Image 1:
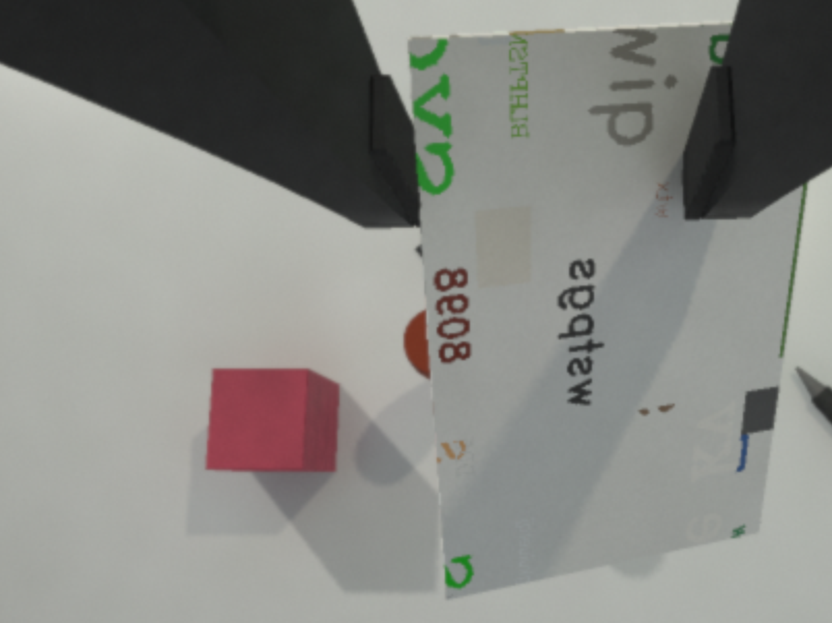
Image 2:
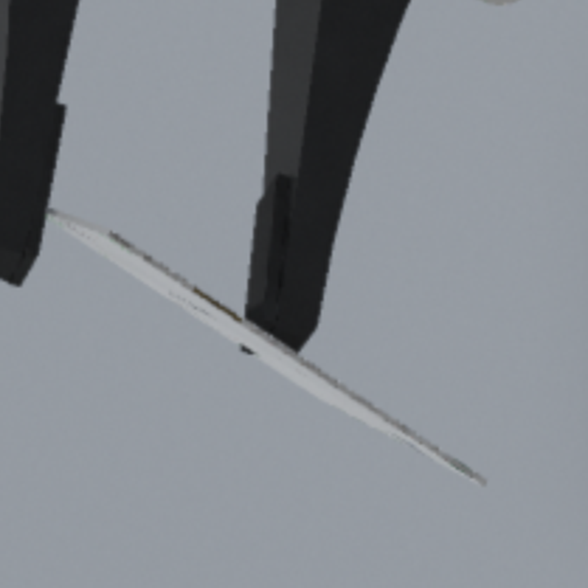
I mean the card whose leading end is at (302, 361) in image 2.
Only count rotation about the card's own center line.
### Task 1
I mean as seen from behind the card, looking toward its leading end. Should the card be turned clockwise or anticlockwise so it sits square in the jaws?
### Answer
Clockwise
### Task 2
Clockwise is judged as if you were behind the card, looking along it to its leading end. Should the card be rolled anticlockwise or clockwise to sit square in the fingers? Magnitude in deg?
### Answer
Clockwise, 17 degrees
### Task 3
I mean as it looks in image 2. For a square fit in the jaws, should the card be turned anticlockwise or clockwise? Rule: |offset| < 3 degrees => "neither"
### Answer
Anticlockwise
